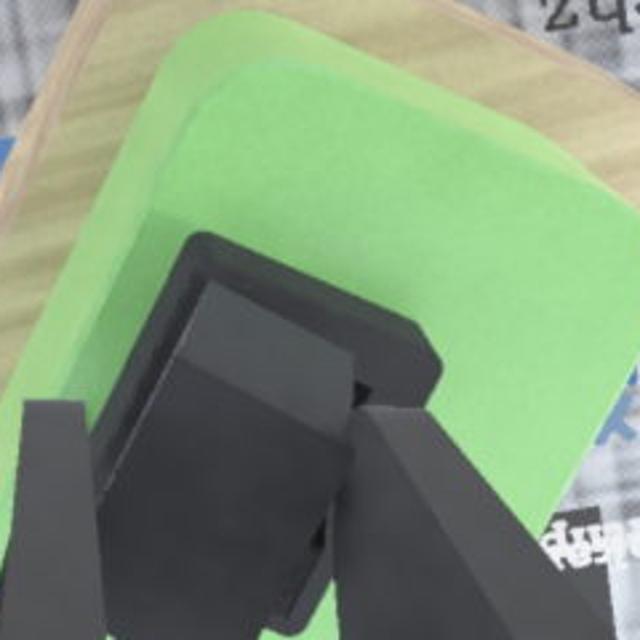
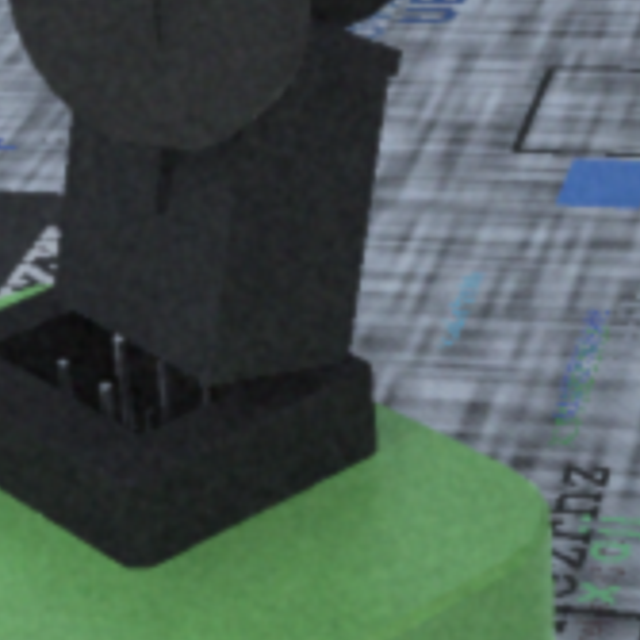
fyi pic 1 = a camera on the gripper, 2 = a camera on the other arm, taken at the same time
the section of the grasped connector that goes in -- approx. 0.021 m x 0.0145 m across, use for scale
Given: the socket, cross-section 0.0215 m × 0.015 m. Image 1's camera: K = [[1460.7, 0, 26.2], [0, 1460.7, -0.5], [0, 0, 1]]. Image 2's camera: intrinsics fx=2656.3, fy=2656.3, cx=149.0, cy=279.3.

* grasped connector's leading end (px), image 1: (231, 413)
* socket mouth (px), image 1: (252, 454)
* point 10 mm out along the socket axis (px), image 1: (268, 509)
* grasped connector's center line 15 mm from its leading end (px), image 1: (215, 473)
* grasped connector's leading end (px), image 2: (198, 331)
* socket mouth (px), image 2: (132, 357)
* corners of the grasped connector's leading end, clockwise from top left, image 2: (52, 301), (188, 281), (349, 363), (209, 388)
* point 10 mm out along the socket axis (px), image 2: (120, 248)
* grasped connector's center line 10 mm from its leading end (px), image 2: (212, 215)
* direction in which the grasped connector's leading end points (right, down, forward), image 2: [-0.11, 0.94, 0.32]
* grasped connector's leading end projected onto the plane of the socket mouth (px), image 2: (200, 353)
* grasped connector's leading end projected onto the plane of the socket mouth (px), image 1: (228, 403)
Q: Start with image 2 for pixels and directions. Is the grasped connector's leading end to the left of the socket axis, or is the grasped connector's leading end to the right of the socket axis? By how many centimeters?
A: 0.56 cm right
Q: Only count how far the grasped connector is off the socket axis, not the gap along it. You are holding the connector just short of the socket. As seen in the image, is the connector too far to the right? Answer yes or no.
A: Yes
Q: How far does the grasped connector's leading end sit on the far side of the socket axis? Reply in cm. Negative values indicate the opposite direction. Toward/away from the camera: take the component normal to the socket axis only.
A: -0.06
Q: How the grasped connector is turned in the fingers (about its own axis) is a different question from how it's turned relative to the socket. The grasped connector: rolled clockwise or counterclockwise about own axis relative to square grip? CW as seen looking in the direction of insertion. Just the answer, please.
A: clockwise
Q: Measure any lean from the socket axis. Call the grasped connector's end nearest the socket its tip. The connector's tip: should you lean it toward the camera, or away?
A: away
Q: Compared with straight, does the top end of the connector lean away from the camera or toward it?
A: away
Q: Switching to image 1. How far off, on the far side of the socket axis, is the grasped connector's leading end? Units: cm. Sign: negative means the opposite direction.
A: -0.56
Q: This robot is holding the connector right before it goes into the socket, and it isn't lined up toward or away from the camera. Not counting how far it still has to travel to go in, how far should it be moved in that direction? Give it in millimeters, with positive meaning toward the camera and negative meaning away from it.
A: -5.6 mm
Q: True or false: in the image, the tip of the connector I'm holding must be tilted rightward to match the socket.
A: False
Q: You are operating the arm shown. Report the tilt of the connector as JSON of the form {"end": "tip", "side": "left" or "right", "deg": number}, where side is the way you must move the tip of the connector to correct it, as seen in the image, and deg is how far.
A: {"end": "tip", "side": "left", "deg": 10.1}
